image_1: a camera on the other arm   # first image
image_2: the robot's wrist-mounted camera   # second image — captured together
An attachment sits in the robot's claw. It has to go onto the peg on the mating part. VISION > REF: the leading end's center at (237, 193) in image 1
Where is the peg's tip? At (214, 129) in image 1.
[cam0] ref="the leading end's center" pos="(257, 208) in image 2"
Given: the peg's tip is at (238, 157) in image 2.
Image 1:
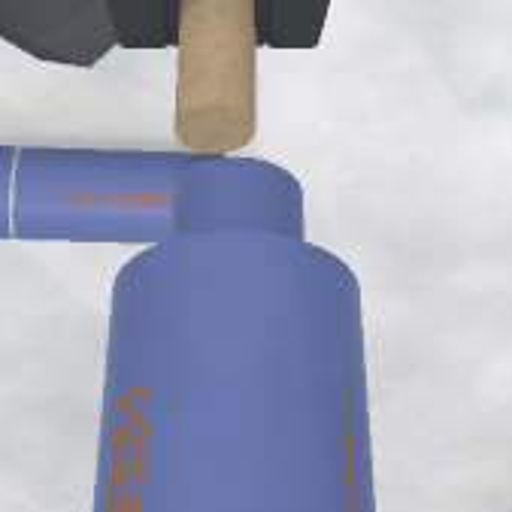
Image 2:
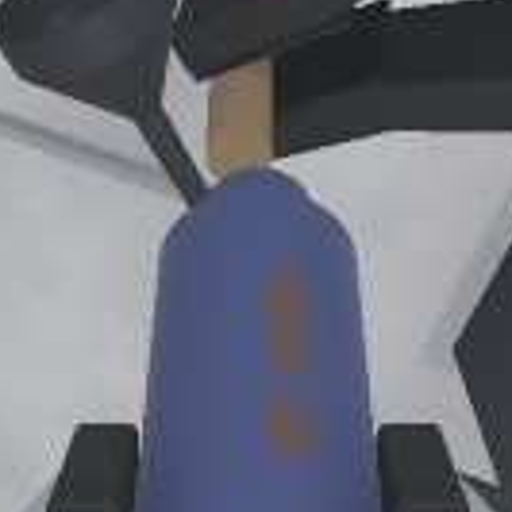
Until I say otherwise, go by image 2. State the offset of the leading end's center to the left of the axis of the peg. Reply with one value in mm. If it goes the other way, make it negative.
-2.5
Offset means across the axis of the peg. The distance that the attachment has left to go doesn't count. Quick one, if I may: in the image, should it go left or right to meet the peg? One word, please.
left
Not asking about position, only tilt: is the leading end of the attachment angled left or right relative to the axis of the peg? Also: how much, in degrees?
0 degrees
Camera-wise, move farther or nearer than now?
Nearer
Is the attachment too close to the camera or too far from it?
Too far
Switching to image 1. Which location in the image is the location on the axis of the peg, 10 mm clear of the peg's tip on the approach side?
(212, 210)
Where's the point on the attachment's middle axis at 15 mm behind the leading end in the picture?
(235, 332)
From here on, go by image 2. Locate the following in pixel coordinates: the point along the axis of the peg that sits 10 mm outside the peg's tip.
(237, 204)
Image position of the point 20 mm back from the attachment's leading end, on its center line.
(257, 317)
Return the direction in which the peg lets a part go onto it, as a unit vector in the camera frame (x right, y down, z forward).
[0.00, -0.57, 0.82]
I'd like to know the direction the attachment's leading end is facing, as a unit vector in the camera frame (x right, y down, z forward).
[0.00, -0.57, 0.82]
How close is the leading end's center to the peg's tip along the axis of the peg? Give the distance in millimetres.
8.9 mm
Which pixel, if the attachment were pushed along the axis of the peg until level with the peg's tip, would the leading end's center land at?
(257, 166)
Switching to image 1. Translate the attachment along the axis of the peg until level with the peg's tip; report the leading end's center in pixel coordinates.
(237, 121)
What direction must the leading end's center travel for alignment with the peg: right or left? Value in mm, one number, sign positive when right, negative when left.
-2.4
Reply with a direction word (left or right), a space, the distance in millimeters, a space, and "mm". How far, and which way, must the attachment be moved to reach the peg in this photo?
left 2.4 mm
